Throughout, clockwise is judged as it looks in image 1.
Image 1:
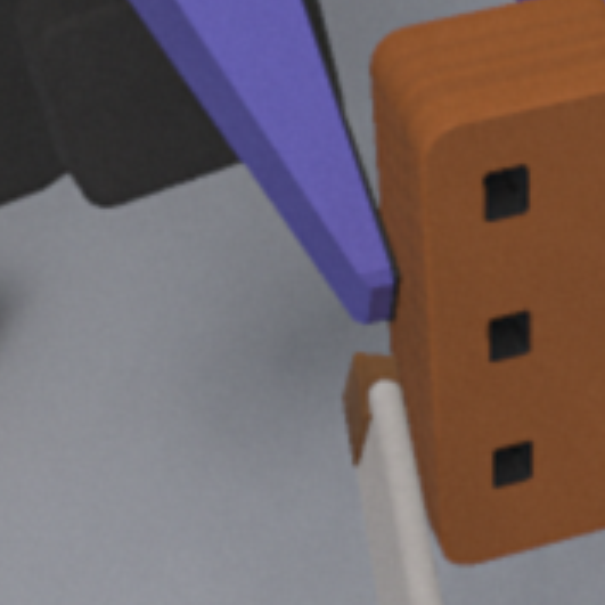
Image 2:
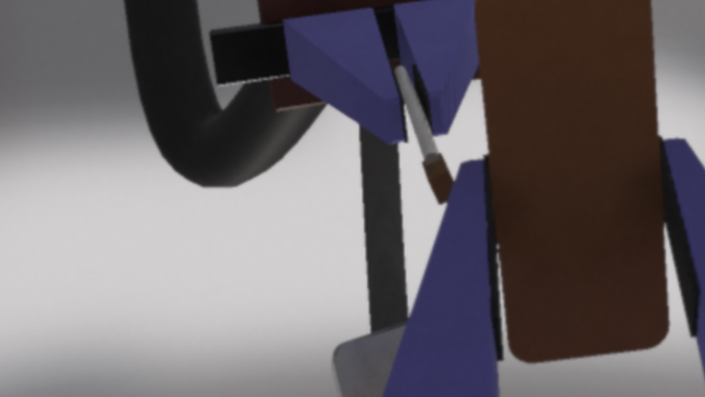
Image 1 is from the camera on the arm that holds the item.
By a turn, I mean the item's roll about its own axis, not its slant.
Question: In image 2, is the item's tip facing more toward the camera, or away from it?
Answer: toward

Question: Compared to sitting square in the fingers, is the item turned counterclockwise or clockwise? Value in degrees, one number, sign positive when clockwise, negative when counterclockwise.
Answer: +16.8
